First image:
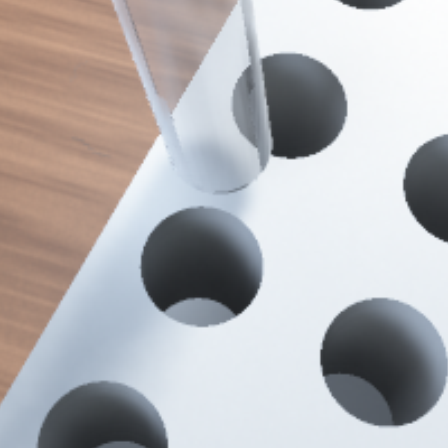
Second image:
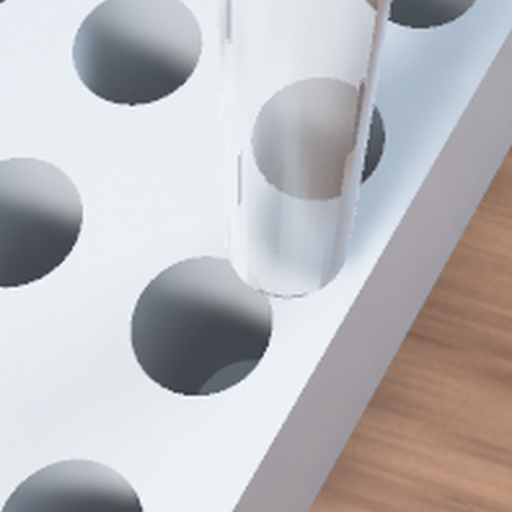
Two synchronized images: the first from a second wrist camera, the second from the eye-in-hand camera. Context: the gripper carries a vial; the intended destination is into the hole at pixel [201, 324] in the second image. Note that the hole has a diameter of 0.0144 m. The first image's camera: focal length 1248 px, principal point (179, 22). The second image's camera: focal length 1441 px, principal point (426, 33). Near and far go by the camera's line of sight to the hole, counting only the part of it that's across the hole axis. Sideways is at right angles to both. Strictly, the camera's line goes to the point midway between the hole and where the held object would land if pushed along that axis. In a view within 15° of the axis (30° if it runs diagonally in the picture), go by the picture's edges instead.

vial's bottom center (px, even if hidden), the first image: (220, 147)
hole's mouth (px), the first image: (289, 104)
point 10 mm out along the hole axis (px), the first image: (295, 70)
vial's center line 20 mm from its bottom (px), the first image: (204, 81)
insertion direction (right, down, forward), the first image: [0.00, 0.46, 0.89]
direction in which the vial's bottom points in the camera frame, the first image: [0.11, 0.43, 0.90]
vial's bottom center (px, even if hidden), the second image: (288, 242)
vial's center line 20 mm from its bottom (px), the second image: (293, 162)
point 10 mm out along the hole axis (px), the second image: (186, 295)
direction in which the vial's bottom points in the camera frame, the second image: [-0.11, 0.48, 0.87]
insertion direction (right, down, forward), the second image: [0.00, 0.46, 0.89]
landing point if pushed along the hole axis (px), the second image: (291, 255)
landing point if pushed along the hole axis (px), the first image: (219, 159)
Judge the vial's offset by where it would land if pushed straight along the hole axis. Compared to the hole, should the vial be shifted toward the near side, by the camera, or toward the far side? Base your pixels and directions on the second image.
Toward the near side, 3.2 mm.
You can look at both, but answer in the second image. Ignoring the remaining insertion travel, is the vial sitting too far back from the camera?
Yes.
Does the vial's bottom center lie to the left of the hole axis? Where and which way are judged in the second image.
no
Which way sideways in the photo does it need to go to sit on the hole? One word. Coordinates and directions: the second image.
left
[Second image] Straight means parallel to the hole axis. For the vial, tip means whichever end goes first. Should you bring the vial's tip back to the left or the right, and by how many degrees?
The right, 6°
